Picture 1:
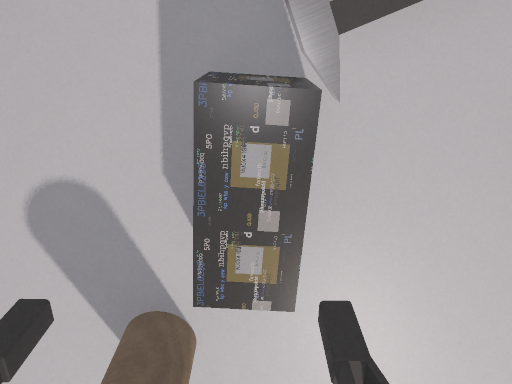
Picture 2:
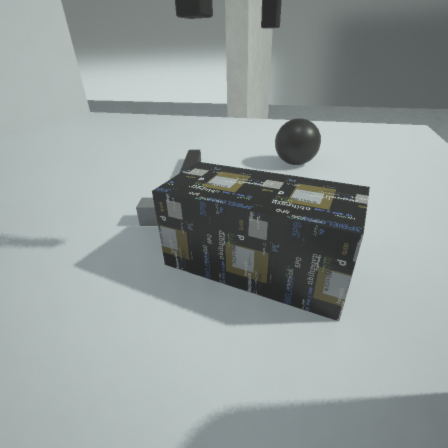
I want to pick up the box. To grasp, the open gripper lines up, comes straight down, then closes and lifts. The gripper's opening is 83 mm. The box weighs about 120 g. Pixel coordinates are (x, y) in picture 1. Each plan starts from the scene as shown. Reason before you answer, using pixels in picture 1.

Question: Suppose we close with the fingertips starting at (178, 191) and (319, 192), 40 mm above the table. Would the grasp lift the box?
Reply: Way in: clear.
The fingers overlap it by 23 mm from their tips.
Width at the pads: 60 mm
Once gripped, the pads press on it head-on.
Weight: about 120 g
Center of mass: (251, 189), 1 mm horizontally from the middle of where it's gripped
The pads can hold that.
Answer: Yes

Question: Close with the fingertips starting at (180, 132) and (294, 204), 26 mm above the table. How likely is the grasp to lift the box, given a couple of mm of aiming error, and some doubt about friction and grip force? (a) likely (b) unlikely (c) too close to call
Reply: Way in: a finger hits the box at (304, 227).
Answer: b

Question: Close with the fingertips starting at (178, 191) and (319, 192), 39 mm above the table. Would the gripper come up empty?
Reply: Way in: clear.
The fingers overlap it by 25 mm from their tips.
Width at the pads: 60 mm
Once gripped, the pads press on it head-on.
Weight: about 120 g
Center of mass: (251, 189), 1 mm horizontally from the middle of where it's gripped
The pads can hold that.
Answer: No

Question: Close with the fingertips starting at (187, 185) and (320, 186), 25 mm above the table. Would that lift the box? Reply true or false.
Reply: Way in: clear.
The fingers overlap it by 39 mm from their tips.
Width at the pads: 60 mm
Once gripped, the pads press on it head-on.
Weight: about 120 g
Center of mass: (251, 189), 1 mm horizontally from the middle of where it's gripped
The pads can hold that.
Answer: true

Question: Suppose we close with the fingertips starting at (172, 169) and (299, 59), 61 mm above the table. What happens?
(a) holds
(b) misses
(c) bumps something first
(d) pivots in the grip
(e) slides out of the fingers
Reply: Way in: clear.
The fingers overlap it by 2 mm from their tips.
They meet a corner or a slope.
That's too steep for friction to hold.
Answer: e
